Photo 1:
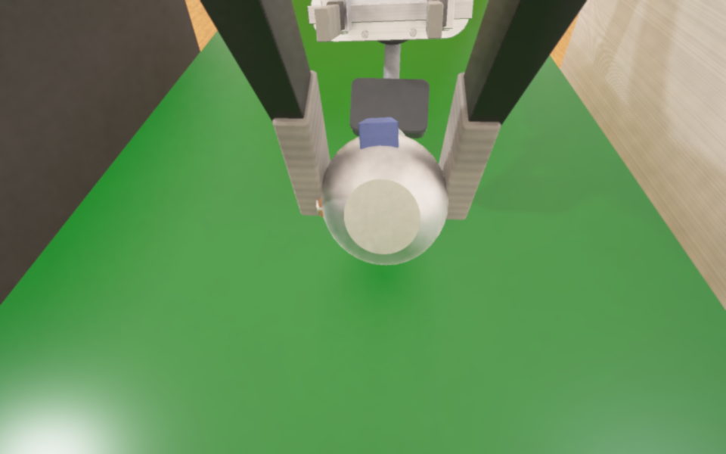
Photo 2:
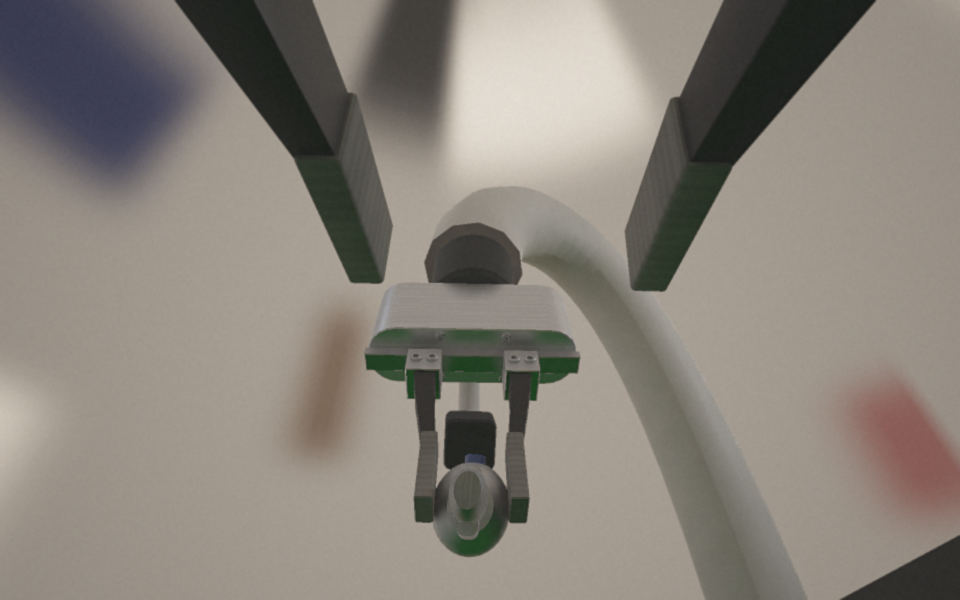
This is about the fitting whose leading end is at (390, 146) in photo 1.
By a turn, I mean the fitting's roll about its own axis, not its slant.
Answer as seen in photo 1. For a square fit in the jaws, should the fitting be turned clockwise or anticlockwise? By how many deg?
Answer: clockwise, 4°
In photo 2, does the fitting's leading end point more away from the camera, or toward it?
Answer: toward
